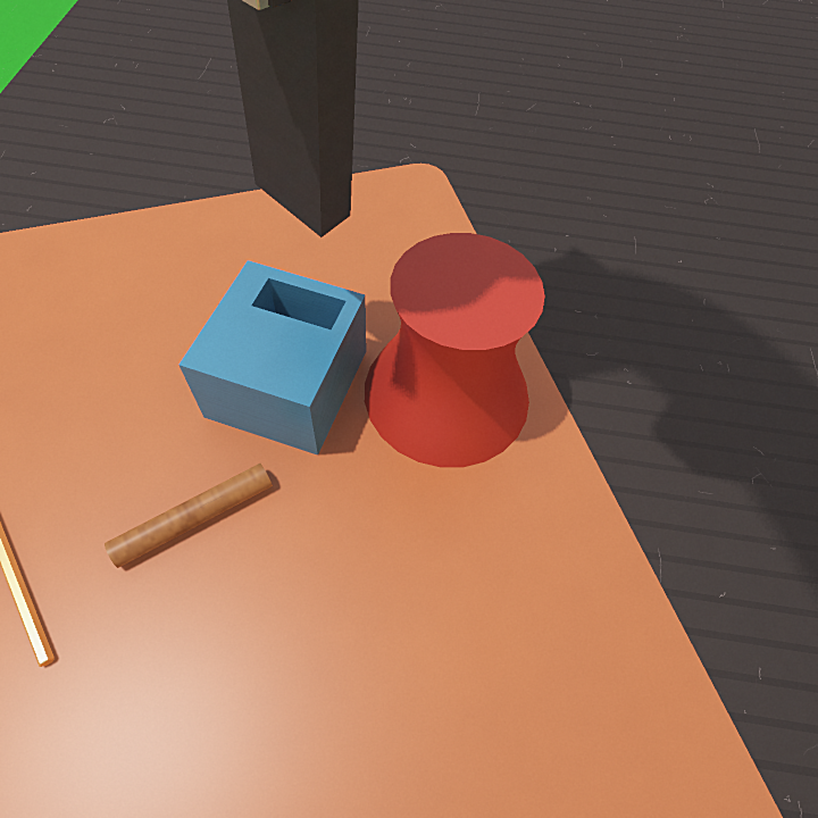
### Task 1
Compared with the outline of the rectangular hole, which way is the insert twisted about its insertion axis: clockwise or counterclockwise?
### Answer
It's twisted clockwise.

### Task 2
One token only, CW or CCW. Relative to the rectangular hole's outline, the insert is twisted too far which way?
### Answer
CW

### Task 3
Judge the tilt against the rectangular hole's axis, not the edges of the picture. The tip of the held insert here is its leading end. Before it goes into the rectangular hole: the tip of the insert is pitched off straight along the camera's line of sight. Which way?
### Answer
Away from the lens

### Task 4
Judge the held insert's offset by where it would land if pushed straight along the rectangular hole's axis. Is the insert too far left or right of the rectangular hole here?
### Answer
right

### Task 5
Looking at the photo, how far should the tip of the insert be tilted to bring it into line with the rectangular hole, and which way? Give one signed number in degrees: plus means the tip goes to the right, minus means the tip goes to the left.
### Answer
2°

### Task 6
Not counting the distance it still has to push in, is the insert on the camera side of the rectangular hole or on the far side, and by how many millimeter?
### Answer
On the far side, 13 mm.

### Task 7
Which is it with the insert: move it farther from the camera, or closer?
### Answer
Move it closer to the camera, 13 mm.

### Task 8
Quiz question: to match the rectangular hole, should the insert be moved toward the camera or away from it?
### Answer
Toward it
